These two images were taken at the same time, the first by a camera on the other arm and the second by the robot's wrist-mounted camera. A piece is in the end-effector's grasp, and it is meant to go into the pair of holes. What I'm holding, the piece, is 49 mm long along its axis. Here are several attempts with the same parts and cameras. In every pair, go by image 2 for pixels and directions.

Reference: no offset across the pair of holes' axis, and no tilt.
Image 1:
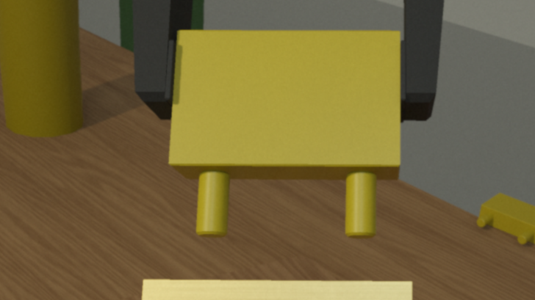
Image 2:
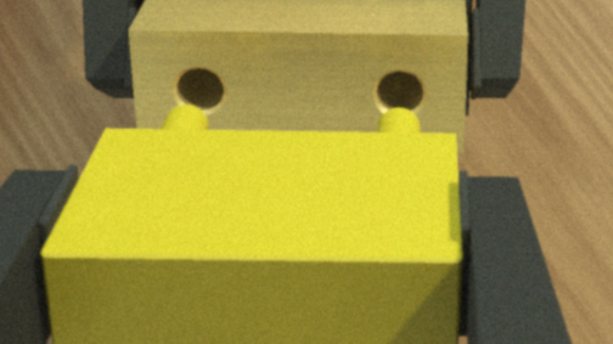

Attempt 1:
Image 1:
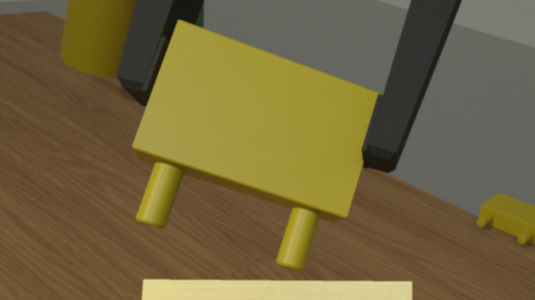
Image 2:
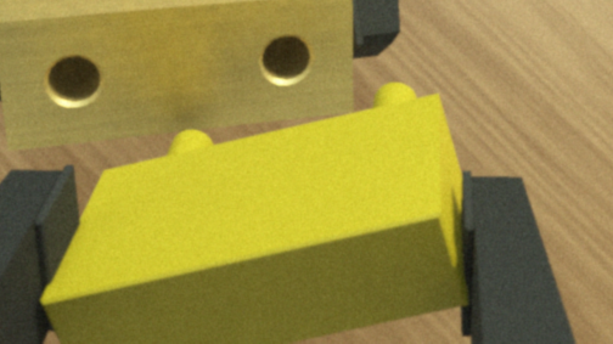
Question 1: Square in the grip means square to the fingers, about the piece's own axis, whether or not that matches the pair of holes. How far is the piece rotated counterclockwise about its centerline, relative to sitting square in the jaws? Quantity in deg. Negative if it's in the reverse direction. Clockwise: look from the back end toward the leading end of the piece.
15
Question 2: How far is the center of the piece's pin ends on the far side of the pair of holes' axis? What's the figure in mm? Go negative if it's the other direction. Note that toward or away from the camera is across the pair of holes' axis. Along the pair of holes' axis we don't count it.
10.4
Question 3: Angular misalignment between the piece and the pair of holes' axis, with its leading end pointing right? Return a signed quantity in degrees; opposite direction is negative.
15
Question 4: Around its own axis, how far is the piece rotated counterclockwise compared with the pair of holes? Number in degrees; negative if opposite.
15
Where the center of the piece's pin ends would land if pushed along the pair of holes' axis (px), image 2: (284, 97)
